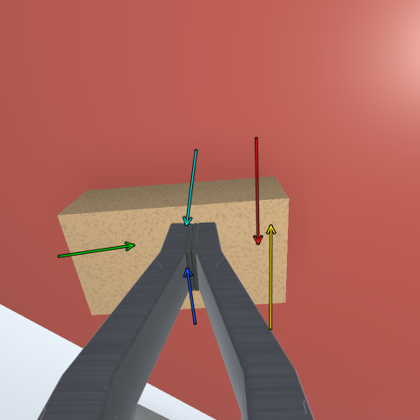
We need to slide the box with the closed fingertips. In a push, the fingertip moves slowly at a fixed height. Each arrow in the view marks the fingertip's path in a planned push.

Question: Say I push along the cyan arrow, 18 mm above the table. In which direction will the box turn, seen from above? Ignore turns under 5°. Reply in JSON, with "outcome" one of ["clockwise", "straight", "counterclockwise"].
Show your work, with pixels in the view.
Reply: The push goes from [196, 150] to [186, 224].
In the view, it goes mostly down.
The center of mass is at [183, 245].
The push's line passes through the center of mass.
Pushing down, through the center of mass, slides it with almost no turn.
Answer: {"outcome": "straight"}
